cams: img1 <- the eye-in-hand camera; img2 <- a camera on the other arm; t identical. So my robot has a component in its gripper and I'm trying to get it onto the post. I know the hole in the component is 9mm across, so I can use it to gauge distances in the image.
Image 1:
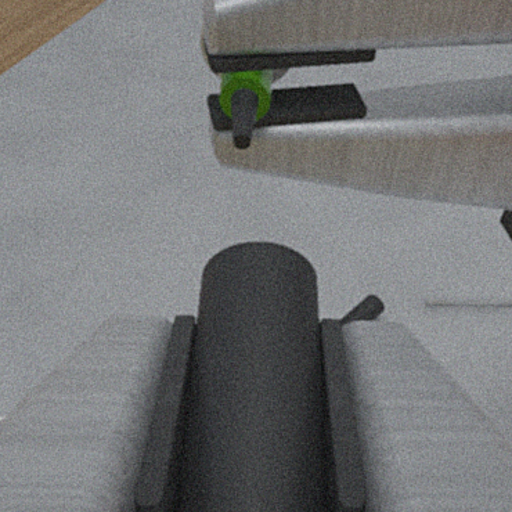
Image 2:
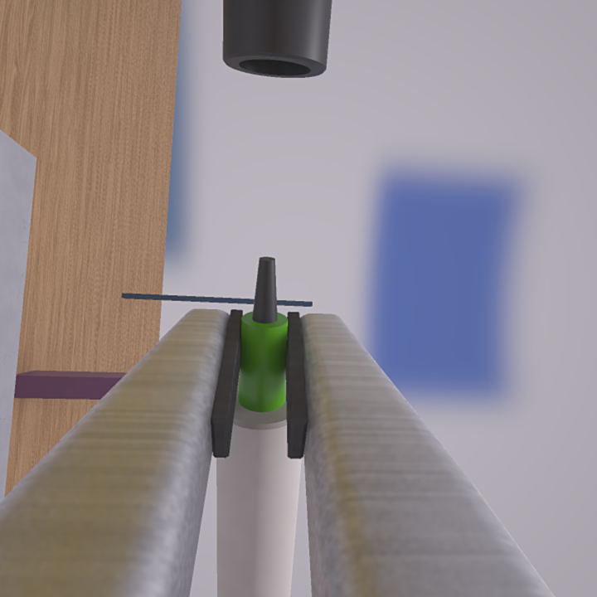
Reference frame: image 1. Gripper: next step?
Move the component 3.0 mm left. Then push it straight on.
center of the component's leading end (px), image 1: (259, 280)
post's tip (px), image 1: (241, 142)
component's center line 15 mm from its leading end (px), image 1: (255, 396)
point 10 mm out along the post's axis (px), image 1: (238, 191)
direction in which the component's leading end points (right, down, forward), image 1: [-0.01, -0.76, 0.65]
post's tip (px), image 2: (267, 258)
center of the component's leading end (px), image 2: (274, 68)
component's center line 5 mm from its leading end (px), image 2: (277, 20)
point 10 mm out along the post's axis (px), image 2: (269, 190)
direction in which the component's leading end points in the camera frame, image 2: [-0.07, 0.94, 0.33]
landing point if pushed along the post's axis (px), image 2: (267, 263)
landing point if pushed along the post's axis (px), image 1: (264, 142)
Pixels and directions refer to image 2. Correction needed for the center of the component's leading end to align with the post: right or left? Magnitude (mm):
0.0 mm
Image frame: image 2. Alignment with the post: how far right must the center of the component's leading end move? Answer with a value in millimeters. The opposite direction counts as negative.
0.0
